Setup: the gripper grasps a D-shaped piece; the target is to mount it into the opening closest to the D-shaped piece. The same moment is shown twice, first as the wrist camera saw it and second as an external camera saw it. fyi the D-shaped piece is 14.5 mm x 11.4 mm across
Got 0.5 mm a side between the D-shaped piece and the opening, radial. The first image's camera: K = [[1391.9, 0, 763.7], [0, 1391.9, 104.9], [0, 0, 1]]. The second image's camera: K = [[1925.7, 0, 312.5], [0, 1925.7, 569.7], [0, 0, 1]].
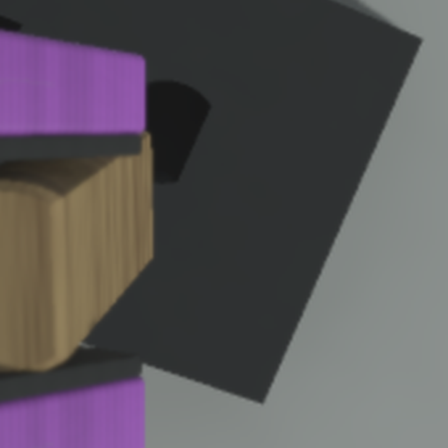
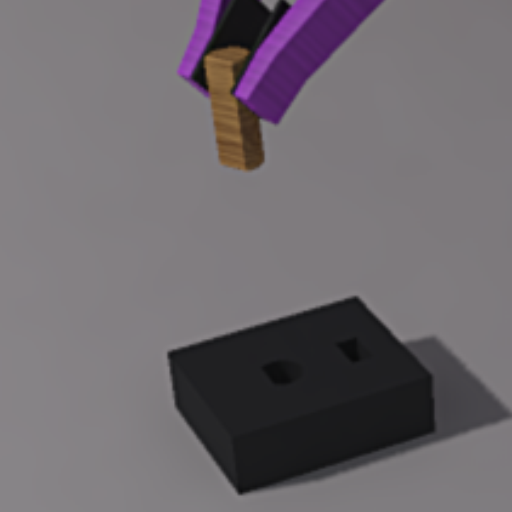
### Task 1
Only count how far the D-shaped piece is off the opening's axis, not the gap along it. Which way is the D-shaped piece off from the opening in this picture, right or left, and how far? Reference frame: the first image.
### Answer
Right, 4.7 mm

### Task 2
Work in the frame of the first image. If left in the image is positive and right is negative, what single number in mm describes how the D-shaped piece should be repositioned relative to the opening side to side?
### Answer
+4.7 mm

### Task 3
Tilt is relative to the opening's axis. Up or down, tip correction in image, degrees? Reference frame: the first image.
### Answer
Down 5°

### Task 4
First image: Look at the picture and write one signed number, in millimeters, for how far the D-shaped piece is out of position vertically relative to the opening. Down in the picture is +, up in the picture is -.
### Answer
+1.9 mm

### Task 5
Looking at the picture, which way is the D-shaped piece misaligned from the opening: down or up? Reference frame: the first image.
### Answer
Down

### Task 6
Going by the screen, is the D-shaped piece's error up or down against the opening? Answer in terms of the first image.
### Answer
The error is down on the screen.

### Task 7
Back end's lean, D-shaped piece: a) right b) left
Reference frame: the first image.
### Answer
b

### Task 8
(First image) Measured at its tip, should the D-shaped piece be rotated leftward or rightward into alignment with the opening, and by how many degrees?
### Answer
Leftward, 2°

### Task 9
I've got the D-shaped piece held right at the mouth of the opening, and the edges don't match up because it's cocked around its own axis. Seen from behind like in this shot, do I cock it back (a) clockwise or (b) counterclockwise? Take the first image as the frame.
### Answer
a

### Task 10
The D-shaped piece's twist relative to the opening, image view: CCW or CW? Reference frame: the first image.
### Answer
CCW
